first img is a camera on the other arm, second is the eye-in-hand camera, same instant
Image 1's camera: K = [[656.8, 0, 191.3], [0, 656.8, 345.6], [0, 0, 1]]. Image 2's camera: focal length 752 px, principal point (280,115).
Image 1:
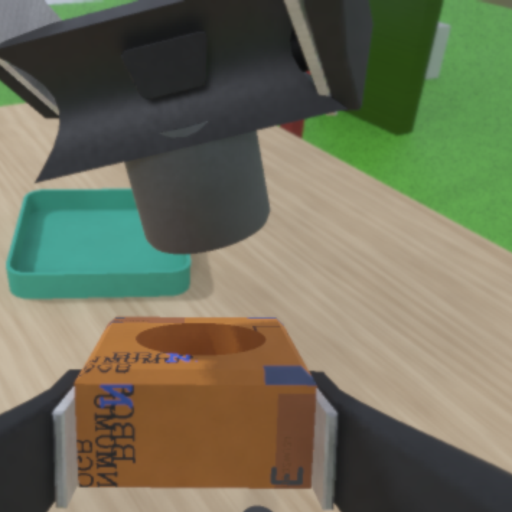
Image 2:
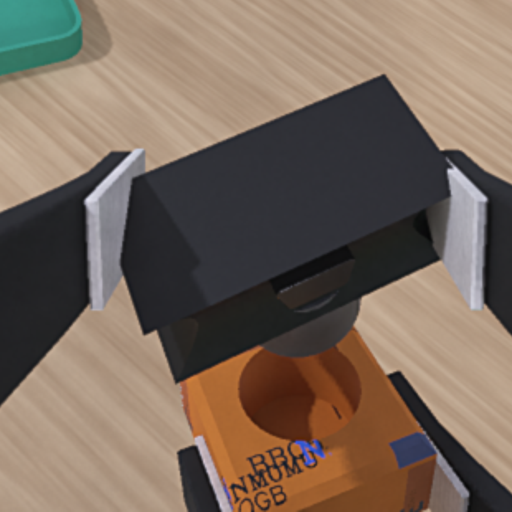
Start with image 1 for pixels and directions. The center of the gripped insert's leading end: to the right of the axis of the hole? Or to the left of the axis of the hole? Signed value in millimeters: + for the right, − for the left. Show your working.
Tip at (208,226), hole at (200,337)
Gap along the axis ≈ 21.9 mm
Pushed straight in, it lands at (207,332)
Its miss has a component of 6.5 px to the right
Scale that way ≈ 4.84 px/mm
Offset = 6.5 / 4.84 = 1.3 mm
Answer: 1.3
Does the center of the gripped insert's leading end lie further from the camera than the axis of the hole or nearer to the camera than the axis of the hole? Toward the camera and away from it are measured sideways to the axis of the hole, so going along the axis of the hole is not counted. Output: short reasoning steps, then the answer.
Image 1: tip at (208,226), hole at (200,337)
Image 2: tip at (298,298), hole at (299,386)
Let g be the gap along the axis, d the offset away from image 1's camera, and s the offset to the right in image 1
s ≈ 1.3 mm
In image 1 it looks 22.3 mm out along the axis: 0.97 g + 0.25 d = 22.3
In image 2 it looks 17.0 mm out along the axis: 0.62 g + 0.72 d + 0.31 s = 17.0
Solving: g = 21.9 mm, d = 4.2 mm
Answer: further
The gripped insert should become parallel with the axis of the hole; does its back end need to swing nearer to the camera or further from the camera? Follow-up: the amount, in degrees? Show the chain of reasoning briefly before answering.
If it were straight, the gripped insert would be seen about 85° from end-on
It's seen about 69° from end-on
Its back end leans 85 - 69 = 16° nearer to the camera, so its tip points further from the camera
Answer: 16° further
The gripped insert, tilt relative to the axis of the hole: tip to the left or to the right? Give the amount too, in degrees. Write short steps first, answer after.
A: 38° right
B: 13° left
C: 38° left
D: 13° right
Tip at (208,226)
30 mm back along its center line: (172,71)
If it were straight, that would be at (210,65)
The difference has a component of 36.3 px to the left
At about 5.46 px/mm, that's 36.3 / 5.46 = 6.6 mm
Its back end leans asin(6.6 / 30) = 13° that way, so its tip points to the right
Answer: D
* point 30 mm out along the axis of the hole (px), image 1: (201,186)
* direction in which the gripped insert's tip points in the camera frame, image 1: [0.22, 0.83, 0.52]
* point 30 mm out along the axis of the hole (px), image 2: (300,284)
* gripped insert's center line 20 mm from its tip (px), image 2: (289,252)
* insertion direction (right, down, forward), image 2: [0.01, 0.85, 0.53]
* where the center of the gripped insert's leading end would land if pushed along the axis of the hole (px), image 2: (298,370)
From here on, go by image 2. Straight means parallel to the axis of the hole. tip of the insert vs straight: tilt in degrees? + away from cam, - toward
+21°
